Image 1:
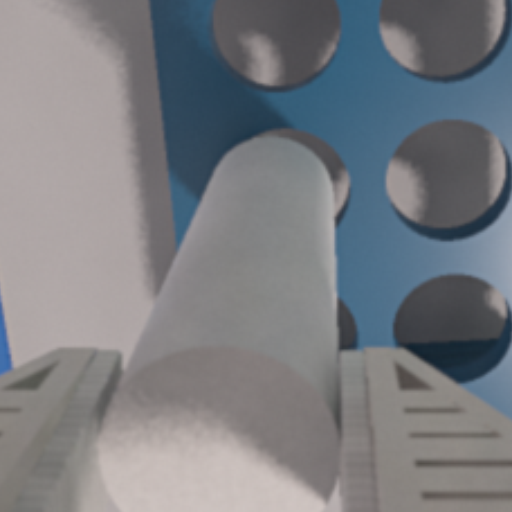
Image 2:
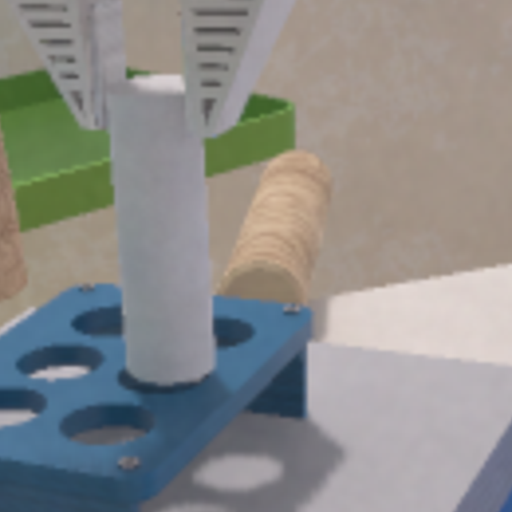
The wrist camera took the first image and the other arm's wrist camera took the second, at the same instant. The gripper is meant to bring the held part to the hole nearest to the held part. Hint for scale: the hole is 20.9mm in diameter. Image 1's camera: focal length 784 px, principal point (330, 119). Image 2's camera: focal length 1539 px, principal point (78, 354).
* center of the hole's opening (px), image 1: (286, 190)
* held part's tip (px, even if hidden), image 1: (271, 194)
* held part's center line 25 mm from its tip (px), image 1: (259, 257)
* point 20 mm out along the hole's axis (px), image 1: (280, 237)
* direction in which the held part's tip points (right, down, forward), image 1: [-0.01, -0.24, 0.97]
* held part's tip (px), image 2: (171, 369)
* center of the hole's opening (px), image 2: (162, 375)
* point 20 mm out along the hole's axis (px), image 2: (157, 292)
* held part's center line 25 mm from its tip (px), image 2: (164, 264)
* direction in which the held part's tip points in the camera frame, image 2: [0.08, 0.92, 0.38]
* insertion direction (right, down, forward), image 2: [0.08, 0.92, 0.38]
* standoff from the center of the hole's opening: 1.8 mm
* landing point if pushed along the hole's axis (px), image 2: (171, 376)
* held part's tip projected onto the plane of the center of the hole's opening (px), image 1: (272, 190)

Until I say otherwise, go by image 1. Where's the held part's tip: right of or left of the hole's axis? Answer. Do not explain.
left

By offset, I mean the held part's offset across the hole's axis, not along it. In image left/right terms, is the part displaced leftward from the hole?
Yes

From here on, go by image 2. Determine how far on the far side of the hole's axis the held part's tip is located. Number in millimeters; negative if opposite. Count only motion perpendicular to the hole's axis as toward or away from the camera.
-1.2
